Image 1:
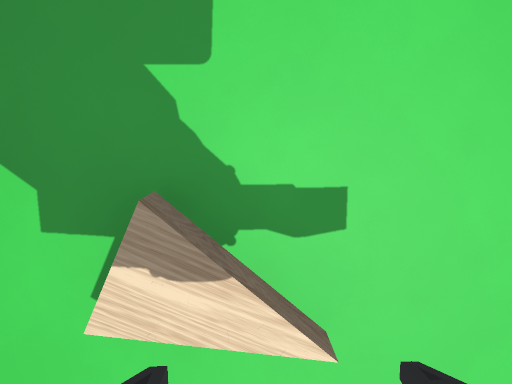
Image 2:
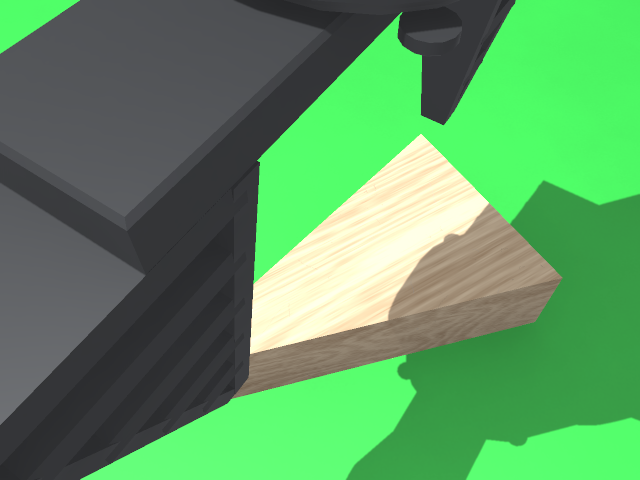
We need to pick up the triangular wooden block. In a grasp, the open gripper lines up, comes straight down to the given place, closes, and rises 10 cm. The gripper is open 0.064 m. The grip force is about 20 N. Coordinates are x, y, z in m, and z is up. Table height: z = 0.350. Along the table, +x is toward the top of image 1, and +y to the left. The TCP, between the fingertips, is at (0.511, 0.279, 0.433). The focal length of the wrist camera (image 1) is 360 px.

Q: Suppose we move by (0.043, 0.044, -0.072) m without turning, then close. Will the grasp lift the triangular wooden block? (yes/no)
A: no

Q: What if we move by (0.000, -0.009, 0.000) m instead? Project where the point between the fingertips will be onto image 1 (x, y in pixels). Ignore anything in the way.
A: (315, 371)
